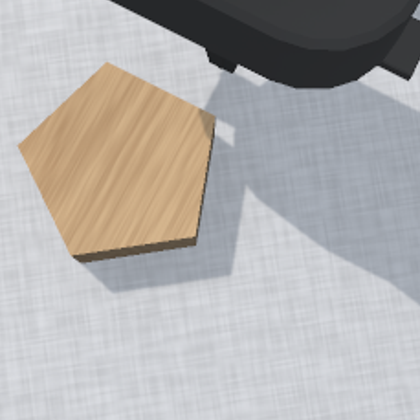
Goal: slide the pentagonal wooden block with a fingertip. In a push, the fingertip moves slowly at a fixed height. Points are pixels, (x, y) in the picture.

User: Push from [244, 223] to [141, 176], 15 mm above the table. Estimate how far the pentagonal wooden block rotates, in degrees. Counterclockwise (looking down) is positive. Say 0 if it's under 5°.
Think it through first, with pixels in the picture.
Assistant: In the picture, it goes mostly left.
The center of mass is at [124, 169].
The push's line passes through the center of mass.
Pushing left, through the center of mass, slides it with almost no turn.
Answer: 0
